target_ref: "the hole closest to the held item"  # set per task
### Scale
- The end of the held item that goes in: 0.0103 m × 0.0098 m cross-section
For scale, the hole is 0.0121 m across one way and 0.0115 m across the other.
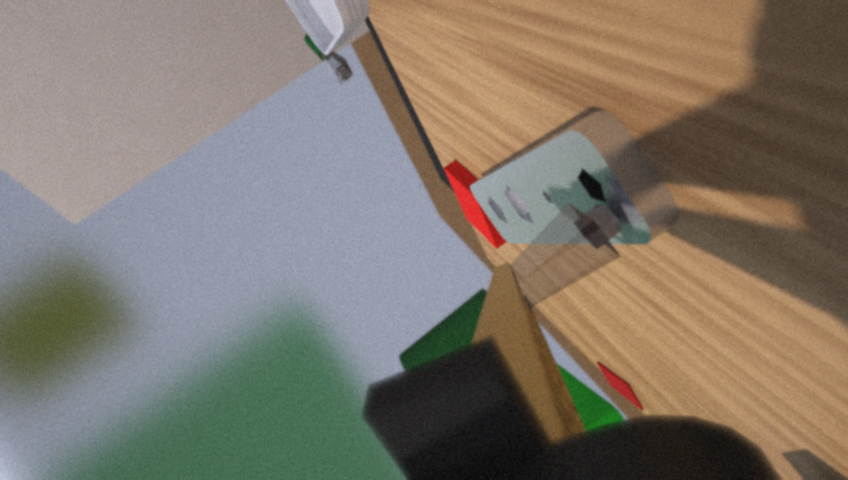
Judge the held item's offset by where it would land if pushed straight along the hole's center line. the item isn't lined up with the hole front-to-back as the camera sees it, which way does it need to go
back, away from the camera
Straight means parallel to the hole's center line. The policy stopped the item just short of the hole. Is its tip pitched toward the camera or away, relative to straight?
Its tip is pitched toward the camera.
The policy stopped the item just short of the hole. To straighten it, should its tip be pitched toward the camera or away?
Its tip should be pitched away from the camera.
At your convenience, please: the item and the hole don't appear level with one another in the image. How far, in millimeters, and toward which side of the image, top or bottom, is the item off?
Toward the bottom, 10 mm
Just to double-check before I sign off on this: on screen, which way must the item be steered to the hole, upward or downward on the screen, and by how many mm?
Upward, 10 mm
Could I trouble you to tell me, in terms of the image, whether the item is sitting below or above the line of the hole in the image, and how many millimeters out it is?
Below, 10 mm
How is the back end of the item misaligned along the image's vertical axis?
Tilted down
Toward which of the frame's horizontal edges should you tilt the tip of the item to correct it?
Toward the bottom edge
